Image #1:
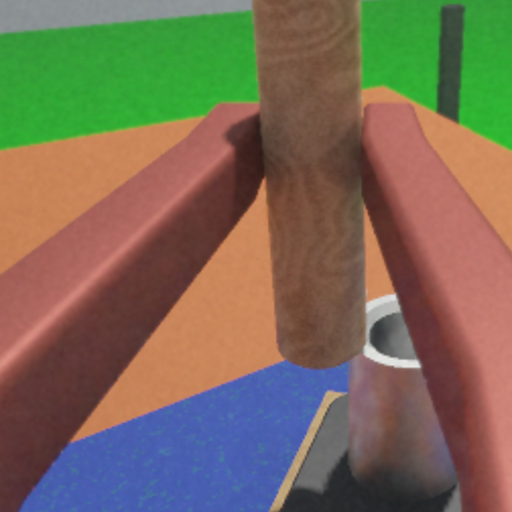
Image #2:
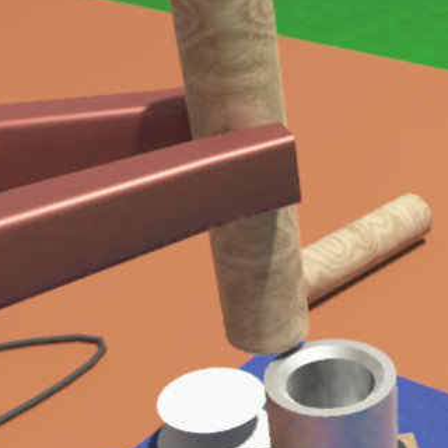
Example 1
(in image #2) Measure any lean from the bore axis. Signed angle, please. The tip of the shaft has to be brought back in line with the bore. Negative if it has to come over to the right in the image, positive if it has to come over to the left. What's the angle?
2°
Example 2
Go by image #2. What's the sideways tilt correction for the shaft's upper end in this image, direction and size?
Right, 2°
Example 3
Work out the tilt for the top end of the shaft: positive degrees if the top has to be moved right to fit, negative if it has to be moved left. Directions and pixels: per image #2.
+2°
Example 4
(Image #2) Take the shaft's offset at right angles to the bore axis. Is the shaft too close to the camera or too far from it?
Too far
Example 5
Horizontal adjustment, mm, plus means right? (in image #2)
13 mm
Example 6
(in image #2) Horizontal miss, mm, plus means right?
-13 mm
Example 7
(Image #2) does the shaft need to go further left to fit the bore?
no
